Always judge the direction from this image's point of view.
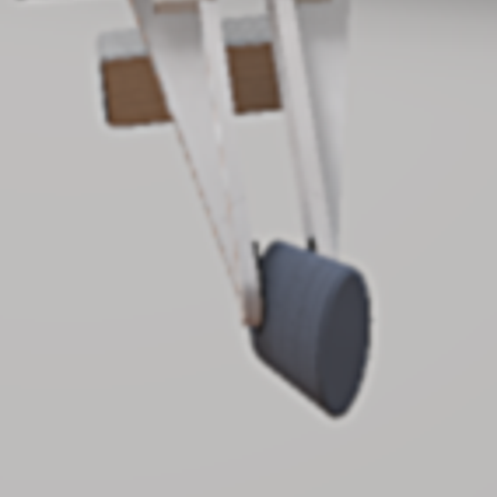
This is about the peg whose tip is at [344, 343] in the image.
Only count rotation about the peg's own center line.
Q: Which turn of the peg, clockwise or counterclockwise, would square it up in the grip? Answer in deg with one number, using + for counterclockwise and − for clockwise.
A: 12
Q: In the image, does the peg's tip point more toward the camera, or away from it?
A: Toward
